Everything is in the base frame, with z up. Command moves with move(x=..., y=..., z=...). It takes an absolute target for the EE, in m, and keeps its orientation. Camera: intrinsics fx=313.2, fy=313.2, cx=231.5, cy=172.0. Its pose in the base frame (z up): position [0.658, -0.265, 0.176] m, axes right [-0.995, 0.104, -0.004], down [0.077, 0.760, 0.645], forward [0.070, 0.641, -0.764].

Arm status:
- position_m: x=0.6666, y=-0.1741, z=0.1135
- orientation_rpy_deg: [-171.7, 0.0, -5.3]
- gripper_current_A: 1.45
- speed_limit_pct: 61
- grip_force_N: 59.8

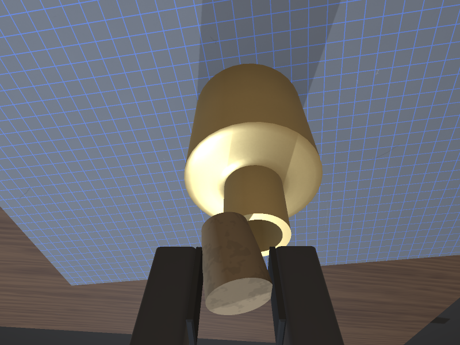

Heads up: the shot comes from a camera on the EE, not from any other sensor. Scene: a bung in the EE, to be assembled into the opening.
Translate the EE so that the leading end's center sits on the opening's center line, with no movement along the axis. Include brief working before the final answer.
Now at x=0.6666, y=-0.1741, z=0.1135
Move by x=-0.0116, y=0.0103, z=0.0000
x: 0.6666 - 0.0116 = 0.6550
y: -0.1741 + 0.0103 = -0.1638
z: 0.1135 + 0.0000 = 0.1135
Answer: move(x=0.6550, y=-0.1638, z=0.1135)
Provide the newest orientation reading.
[-171.7, 0.0, -5.3]
